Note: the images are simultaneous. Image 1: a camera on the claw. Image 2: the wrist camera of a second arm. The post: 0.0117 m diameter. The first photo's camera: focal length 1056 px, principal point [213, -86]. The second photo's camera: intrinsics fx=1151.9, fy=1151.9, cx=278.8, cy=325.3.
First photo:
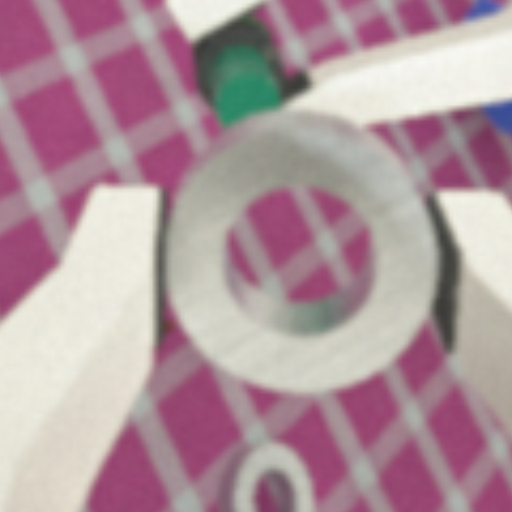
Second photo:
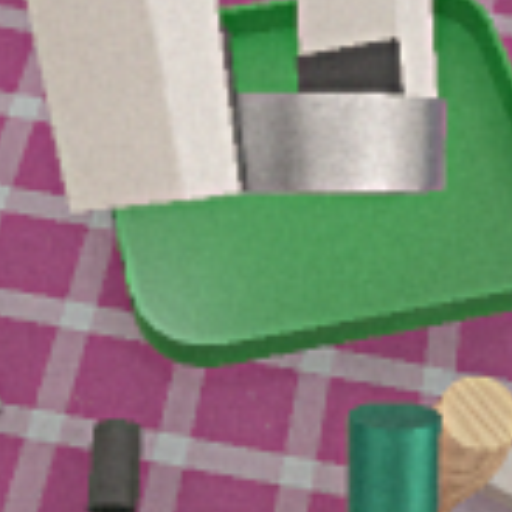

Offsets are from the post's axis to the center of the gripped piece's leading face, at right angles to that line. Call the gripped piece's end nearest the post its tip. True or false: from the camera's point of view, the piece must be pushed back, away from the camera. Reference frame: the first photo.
False

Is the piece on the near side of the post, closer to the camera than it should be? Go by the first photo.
No

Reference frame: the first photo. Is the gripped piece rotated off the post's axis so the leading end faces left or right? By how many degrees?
5° right

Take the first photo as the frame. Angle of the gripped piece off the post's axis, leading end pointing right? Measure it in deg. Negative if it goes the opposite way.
5

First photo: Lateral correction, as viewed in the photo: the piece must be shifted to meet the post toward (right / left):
Left

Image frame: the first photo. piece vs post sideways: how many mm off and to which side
2 mm, right
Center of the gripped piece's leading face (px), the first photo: [298, 232]
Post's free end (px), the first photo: [247, 106]
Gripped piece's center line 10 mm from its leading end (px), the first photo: [299, 260]
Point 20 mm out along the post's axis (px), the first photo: [255, 136]
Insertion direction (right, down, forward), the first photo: [-0.03, -0.05, 1.00]
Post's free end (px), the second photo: [394, 415]
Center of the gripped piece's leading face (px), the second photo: [285, 189]
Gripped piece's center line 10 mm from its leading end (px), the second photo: [285, 105]
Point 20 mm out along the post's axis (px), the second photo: [397, 257]
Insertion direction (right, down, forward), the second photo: [0.00, 0.97, 0.23]
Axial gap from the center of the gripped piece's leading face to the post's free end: 28 mm
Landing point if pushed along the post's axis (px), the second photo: [285, 412]
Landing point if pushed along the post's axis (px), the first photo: [280, 175]
